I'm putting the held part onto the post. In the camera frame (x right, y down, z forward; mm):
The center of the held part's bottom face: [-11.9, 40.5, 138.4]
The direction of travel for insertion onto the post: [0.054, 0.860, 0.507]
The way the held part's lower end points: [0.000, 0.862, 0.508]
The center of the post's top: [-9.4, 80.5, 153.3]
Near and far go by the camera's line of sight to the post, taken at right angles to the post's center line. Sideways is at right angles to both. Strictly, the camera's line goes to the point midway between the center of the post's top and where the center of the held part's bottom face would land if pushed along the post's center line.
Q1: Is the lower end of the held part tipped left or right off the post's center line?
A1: left
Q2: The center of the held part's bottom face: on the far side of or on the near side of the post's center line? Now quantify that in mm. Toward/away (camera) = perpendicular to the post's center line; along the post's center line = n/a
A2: 7.4 mm to the far side
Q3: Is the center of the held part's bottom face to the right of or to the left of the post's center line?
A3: right
